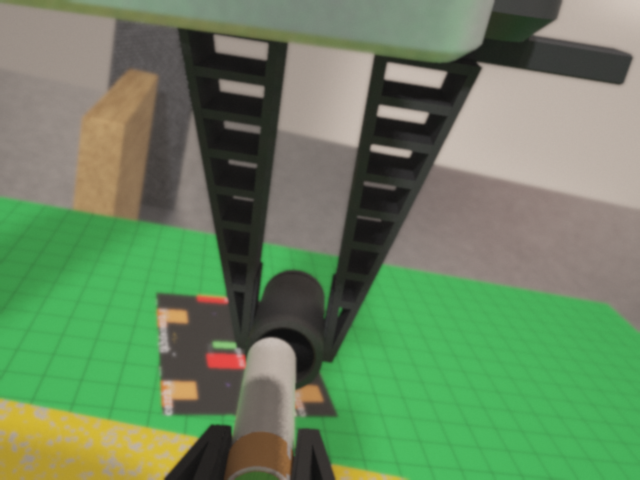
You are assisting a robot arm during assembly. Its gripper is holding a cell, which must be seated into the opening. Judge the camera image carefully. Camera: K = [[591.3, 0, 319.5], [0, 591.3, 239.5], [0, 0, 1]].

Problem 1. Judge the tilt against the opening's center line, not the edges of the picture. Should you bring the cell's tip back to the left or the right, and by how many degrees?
The right, 3°
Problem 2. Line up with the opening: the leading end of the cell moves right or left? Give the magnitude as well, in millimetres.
3 mm right
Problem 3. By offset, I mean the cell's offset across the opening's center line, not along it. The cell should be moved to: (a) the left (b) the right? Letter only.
b
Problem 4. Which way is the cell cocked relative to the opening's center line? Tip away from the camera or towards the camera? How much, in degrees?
1° away
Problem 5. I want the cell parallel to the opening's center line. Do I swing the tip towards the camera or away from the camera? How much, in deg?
1° towards
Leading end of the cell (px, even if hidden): [271, 359]
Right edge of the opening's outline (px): [313, 362]
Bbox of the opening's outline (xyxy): [253, 329, 313, 383]
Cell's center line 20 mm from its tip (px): [266, 409]
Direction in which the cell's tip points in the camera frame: [-0.03, -0.26, 0.96]
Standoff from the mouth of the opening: 2 mm
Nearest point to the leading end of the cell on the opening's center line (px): [283, 361]
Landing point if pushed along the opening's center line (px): [272, 355]
